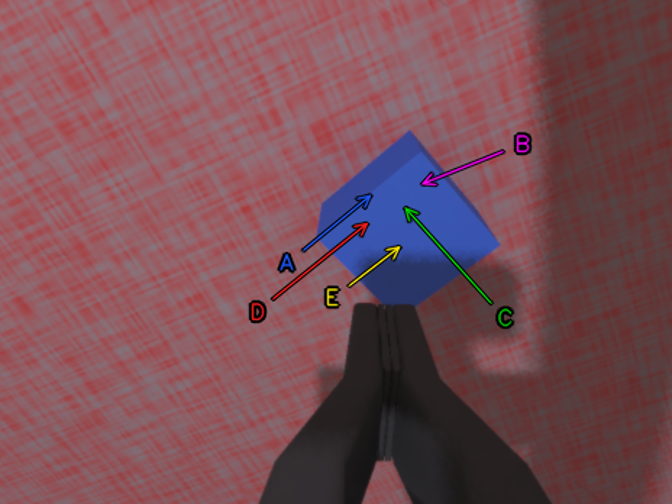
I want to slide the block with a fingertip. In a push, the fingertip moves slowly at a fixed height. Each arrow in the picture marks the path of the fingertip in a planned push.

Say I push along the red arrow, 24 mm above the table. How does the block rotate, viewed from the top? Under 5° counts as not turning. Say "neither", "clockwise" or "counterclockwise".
clockwise

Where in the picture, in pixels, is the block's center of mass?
(404, 222)

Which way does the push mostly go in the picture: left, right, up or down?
right
